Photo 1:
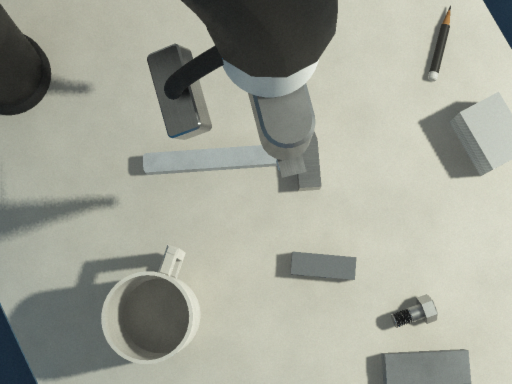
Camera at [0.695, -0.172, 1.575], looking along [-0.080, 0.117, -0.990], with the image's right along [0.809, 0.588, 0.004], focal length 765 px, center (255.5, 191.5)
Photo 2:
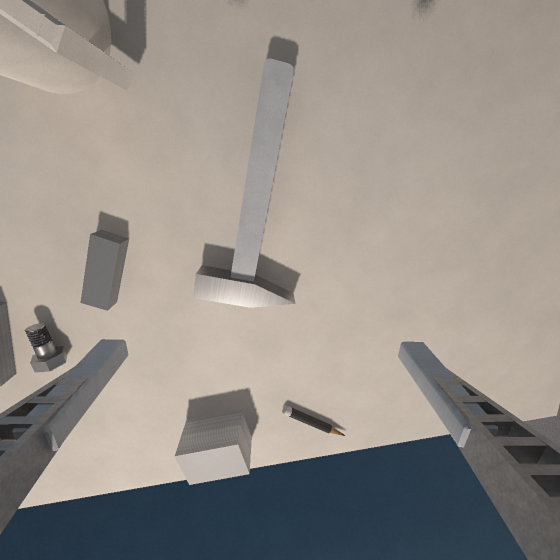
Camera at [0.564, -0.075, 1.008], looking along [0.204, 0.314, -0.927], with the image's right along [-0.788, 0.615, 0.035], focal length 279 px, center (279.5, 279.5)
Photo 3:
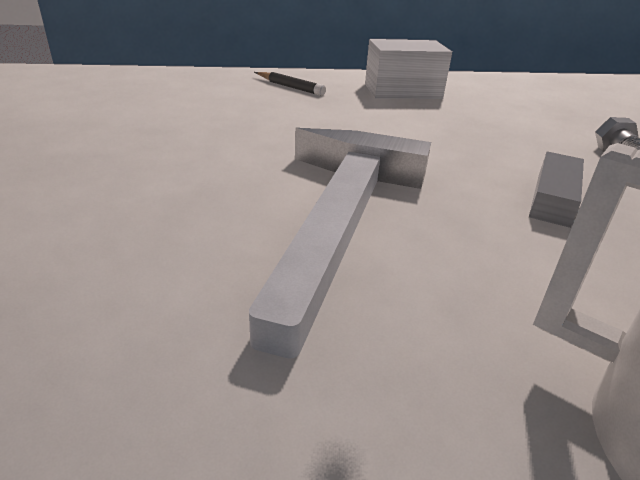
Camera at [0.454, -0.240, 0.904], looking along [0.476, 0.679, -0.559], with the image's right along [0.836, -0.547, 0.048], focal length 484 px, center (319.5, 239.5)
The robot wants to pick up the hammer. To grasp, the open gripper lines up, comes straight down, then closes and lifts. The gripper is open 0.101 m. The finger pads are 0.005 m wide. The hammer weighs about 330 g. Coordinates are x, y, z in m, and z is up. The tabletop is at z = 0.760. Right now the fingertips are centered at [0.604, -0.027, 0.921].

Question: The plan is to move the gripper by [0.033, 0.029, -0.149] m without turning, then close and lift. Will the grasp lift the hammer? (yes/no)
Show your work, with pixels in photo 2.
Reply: Open fingertips: [204, 289] and [313, 291]
Their height above the table: 0.012 m
Way in: a finger hits the hammer at [200, 298].
Answer: no

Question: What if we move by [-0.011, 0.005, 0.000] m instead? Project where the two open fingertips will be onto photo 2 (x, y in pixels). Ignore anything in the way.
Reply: [158, 339] and [430, 341]

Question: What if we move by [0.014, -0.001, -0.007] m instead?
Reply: [111, 353] and [361, 355]
